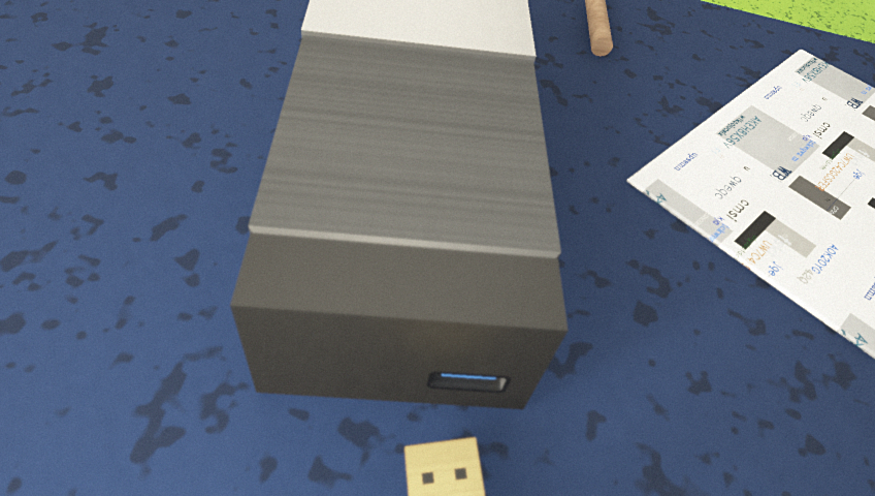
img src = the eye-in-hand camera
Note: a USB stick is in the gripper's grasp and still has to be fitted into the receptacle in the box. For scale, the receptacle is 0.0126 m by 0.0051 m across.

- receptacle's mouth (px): [468, 382]
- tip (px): [440, 445]
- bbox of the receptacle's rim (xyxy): [431, 373, 506, 390]
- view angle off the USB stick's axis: 71°
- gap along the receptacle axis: 10.1 mm
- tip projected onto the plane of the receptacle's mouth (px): [441, 389]

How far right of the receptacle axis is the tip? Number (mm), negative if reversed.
-4.8

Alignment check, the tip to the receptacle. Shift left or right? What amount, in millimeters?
right, 4.8 mm

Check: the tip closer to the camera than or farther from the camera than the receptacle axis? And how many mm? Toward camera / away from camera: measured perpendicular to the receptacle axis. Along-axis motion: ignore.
farther, 2.9 mm

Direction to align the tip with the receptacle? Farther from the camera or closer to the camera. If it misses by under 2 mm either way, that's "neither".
closer

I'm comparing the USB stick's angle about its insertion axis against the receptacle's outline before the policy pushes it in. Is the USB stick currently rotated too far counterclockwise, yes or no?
Yes.

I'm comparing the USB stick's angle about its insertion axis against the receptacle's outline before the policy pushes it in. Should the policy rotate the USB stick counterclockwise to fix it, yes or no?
No.

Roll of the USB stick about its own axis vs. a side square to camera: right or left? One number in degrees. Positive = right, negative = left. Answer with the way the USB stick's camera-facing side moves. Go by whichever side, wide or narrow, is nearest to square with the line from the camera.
1

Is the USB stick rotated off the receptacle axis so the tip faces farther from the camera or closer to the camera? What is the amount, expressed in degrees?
closer, 1°

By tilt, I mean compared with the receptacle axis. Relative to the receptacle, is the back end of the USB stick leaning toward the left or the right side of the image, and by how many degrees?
Toward the right side, 8 degrees

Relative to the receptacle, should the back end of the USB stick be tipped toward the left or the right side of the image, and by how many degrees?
Toward the left side, 8 degrees
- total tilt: 8°
